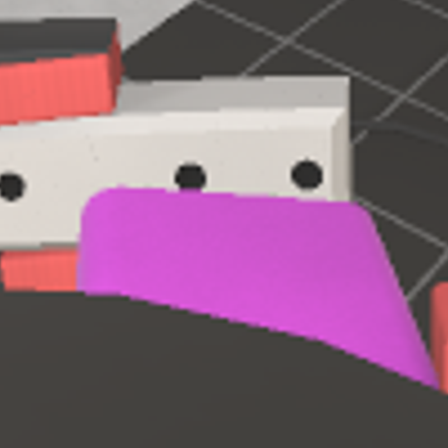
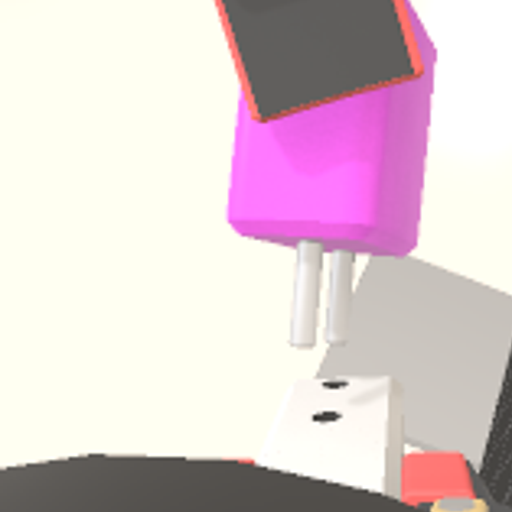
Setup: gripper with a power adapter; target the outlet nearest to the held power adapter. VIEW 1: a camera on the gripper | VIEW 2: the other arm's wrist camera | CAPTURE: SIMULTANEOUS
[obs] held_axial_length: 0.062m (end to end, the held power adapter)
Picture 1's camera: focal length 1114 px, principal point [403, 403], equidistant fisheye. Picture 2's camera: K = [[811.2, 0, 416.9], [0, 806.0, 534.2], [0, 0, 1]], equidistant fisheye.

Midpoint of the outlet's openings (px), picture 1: [248, 176]
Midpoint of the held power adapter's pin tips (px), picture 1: [209, 201]
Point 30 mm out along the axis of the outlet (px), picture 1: [226, 258]
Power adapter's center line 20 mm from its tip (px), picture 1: [222, 272]
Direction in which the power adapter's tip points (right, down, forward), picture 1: [-0.23, -0.64, 0.74]
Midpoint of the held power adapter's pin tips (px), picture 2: [319, 345]
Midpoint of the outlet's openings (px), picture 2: [331, 399]
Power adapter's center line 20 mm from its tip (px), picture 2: [329, 234]
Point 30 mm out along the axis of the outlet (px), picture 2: [321, 241]
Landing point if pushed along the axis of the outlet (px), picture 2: [324, 408]
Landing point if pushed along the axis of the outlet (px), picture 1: [218, 172]
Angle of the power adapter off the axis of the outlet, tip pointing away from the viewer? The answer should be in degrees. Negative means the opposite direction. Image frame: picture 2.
-12
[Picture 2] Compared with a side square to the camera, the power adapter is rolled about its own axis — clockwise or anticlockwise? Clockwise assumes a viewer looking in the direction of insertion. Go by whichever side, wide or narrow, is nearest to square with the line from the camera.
Clockwise
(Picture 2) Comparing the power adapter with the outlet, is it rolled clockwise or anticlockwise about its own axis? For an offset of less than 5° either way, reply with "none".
Clockwise
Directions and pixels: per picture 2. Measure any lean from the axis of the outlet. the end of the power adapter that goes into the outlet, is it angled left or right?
left
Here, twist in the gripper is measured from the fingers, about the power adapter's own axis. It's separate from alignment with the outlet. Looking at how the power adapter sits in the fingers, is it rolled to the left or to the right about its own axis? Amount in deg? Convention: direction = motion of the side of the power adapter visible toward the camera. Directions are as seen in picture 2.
13° left
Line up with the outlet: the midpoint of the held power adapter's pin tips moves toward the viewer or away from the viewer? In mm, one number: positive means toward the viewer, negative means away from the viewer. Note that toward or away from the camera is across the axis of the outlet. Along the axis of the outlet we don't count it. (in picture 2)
-4.7
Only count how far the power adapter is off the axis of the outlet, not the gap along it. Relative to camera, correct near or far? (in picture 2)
Far
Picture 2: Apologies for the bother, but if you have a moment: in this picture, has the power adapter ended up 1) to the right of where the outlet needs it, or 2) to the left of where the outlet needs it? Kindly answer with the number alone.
2
